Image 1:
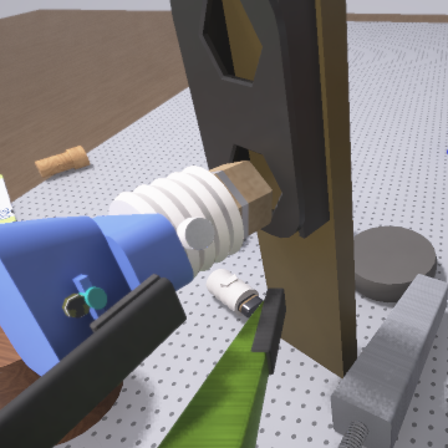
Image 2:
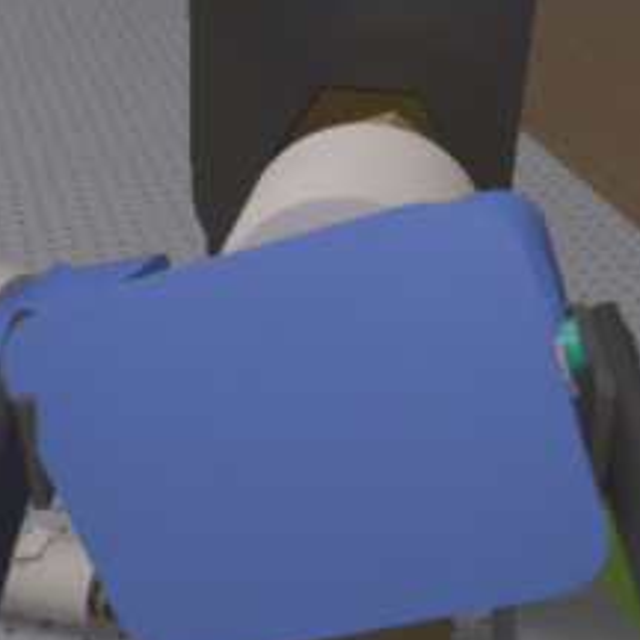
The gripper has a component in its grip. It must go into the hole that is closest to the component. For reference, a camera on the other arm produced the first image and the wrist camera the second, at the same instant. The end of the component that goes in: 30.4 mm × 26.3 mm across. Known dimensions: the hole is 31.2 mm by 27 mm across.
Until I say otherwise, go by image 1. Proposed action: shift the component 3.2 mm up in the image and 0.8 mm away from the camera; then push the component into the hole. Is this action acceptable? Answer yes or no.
No. Tilt the component's rear end 3° down in the image and 3° away from the camera, pivoting on its leading end. Twist it 22° clockwise, as seen from its rear end. Then make that move, and guide it straight in.
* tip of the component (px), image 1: (249, 192)
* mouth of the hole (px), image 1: (253, 181)
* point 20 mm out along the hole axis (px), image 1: (213, 202)
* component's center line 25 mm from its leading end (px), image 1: (197, 218)
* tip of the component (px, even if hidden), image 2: (375, 194)
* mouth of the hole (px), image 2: (365, 170)
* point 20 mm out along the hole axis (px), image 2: (349, 219)
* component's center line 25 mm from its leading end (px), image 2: (360, 250)
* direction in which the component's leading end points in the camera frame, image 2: [0.14, -0.43, 0.89]
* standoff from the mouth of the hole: 4.6 mm
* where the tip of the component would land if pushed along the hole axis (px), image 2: (378, 183)
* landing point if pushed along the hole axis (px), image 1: (258, 187)
